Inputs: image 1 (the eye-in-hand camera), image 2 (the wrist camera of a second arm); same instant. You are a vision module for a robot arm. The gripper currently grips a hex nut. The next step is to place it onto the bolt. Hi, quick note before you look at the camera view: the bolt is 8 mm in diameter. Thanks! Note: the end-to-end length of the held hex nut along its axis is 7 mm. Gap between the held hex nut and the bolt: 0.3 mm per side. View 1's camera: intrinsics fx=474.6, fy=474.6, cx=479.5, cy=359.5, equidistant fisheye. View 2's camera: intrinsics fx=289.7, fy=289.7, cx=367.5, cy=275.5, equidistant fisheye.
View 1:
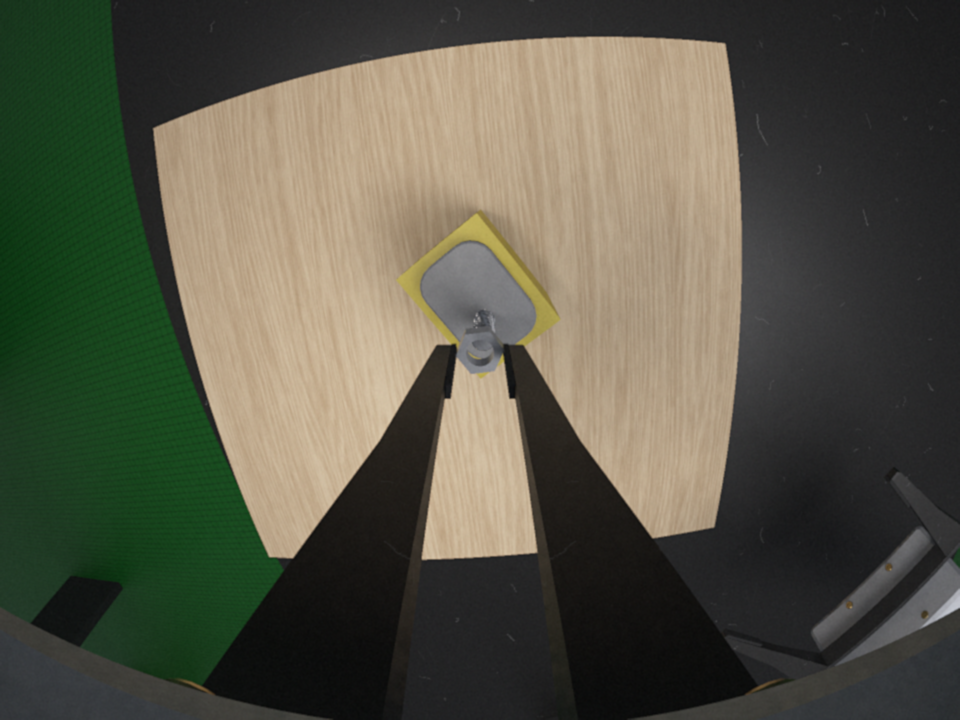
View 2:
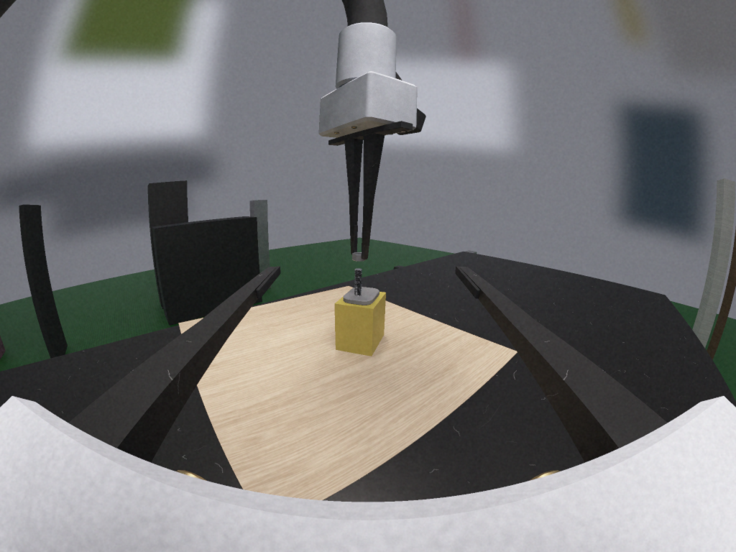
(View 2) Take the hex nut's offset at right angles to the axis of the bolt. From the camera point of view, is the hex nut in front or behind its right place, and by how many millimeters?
Behind, 1.3 mm
